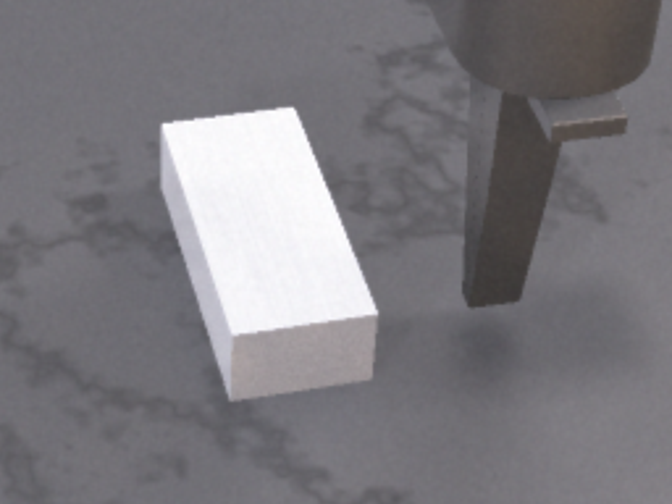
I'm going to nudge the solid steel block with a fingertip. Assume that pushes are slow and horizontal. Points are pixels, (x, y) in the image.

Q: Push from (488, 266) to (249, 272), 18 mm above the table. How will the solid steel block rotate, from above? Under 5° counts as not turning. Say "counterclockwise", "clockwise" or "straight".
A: clockwise

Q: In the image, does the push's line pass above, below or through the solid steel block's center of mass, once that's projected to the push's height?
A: Below it

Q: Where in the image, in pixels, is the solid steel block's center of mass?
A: (263, 247)

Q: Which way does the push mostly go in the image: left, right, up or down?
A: left
